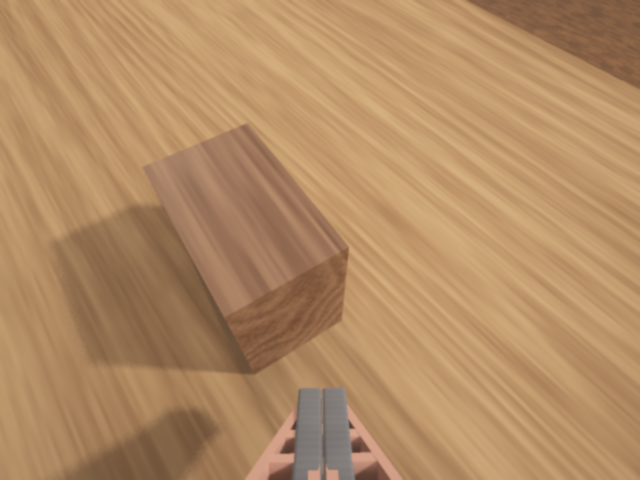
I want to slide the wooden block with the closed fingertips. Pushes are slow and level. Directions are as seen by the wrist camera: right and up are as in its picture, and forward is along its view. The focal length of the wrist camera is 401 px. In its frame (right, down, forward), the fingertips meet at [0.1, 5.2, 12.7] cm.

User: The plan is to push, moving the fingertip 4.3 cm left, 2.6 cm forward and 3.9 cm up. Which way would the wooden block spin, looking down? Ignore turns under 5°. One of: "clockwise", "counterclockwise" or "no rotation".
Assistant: clockwise
